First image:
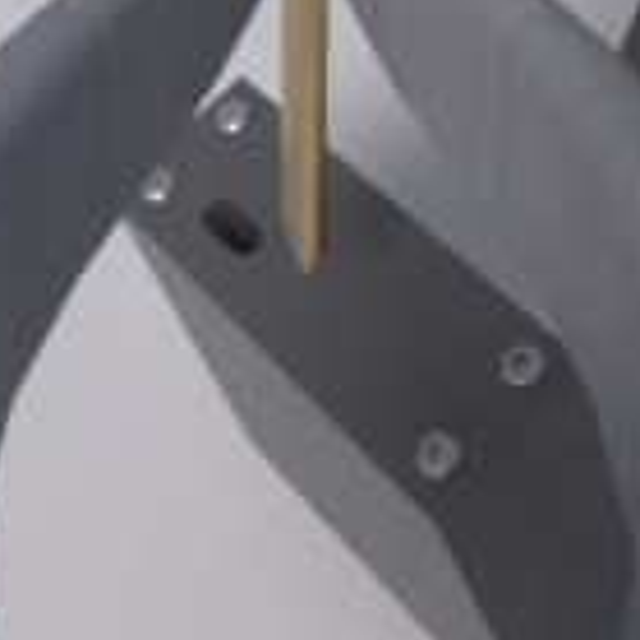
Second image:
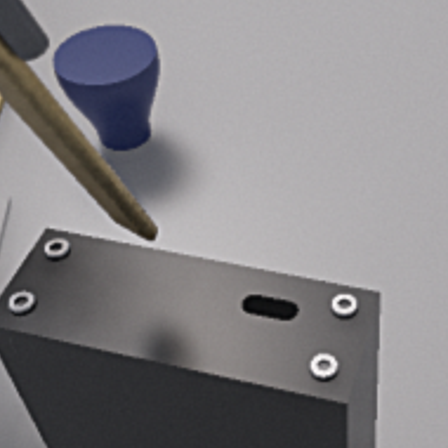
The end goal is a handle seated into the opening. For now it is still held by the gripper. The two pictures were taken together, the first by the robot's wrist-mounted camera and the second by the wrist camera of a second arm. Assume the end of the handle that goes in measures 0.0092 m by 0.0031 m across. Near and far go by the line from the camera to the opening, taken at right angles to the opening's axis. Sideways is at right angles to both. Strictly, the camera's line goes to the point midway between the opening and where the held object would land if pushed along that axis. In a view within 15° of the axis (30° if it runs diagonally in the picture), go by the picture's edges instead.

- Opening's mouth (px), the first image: (232, 226)
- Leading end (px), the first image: (304, 255)
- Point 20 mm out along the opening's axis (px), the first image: (182, 131)
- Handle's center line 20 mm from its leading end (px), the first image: (304, 114)
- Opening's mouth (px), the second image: (270, 307)
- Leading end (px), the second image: (142, 232)
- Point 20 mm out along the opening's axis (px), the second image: (261, 231)
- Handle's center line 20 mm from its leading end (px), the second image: (100, 182)
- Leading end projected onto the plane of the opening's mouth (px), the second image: (156, 285)
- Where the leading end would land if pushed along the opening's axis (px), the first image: (339, 324)
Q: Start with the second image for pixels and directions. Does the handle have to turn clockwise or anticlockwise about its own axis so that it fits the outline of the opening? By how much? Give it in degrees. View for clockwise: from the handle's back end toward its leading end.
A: 17.4 degrees anticlockwise
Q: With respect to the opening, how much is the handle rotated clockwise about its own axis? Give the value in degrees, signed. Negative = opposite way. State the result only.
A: +17.4
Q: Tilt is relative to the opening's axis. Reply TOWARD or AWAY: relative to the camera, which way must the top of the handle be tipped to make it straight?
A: AWAY
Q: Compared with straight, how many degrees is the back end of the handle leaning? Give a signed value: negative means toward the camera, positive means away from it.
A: -19.1°
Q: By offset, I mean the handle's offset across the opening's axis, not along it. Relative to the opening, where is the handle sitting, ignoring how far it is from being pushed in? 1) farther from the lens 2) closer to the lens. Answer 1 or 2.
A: 1
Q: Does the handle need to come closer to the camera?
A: Yes.
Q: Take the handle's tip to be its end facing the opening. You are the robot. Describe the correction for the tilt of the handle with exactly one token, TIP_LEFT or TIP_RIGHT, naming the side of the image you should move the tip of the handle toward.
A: TIP_LEFT
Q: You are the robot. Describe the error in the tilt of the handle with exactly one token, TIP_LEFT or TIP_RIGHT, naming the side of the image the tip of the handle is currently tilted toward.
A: TIP_RIGHT
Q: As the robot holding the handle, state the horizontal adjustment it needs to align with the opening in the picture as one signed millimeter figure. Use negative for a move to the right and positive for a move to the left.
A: -20 mm
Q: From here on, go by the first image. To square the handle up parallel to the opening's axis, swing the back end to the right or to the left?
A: Left
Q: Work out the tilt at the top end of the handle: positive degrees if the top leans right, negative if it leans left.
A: +21.0°
